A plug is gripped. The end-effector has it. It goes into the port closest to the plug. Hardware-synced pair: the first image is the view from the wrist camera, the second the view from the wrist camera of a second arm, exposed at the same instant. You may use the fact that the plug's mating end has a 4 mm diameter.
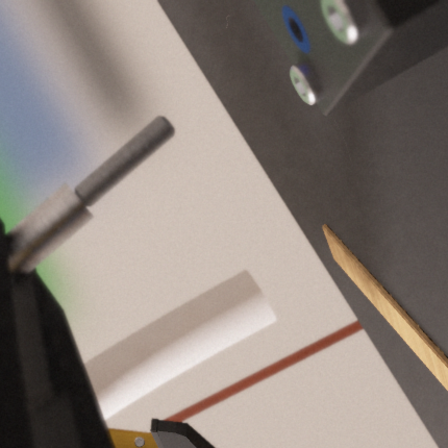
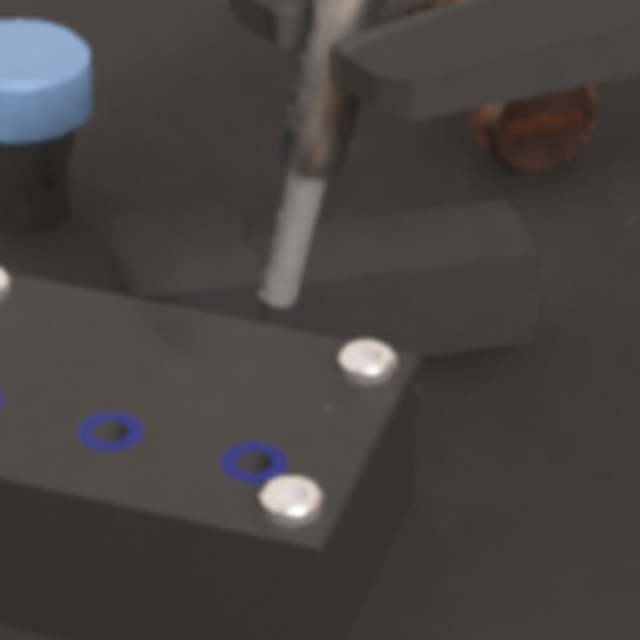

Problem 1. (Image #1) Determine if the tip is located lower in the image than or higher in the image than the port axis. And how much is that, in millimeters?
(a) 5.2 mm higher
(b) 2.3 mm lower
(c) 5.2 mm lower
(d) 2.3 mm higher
b
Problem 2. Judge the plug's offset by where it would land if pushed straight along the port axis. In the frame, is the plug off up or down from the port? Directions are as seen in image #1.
down
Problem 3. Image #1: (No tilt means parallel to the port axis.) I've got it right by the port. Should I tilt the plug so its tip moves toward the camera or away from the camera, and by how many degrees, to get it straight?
Tip toward the camera, 5°
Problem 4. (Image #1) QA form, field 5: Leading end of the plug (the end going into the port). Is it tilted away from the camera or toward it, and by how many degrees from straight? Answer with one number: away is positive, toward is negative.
5°
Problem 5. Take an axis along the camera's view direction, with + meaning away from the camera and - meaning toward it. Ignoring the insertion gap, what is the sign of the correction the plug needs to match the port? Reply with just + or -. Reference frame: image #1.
+
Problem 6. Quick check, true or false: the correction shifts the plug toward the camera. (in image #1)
False
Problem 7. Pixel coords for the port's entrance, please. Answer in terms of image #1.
(296, 29)
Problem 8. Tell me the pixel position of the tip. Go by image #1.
(169, 123)
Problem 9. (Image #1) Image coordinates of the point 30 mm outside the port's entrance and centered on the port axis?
(120, 134)
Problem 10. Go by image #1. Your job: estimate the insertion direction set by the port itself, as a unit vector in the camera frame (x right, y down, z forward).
[0.86, -0.49, -0.18]
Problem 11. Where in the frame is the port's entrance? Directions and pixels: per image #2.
(254, 462)
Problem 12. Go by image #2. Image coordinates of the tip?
(276, 300)
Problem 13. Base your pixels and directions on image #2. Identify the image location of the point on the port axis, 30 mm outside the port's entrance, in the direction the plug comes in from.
(254, 241)
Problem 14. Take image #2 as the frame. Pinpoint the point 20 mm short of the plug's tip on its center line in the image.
(314, 144)
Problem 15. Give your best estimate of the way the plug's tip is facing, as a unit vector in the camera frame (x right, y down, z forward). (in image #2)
[-0.22, 0.76, 0.61]
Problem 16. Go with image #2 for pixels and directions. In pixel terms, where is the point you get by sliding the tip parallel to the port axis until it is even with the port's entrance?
(274, 465)
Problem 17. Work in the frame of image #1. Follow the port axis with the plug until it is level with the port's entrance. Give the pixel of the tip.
(304, 42)
